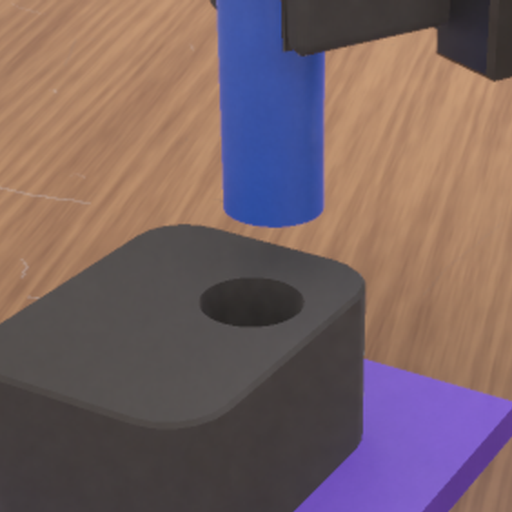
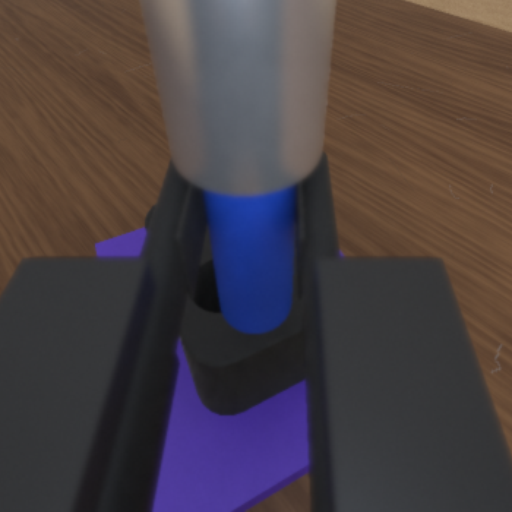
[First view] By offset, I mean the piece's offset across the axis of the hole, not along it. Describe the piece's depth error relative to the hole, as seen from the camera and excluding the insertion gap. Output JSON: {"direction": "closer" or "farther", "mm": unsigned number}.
{"direction": "farther", "mm": 15.1}

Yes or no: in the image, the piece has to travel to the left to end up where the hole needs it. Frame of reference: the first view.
Yes

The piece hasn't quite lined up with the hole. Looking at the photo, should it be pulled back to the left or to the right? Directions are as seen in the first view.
It should be pulled back to the left.
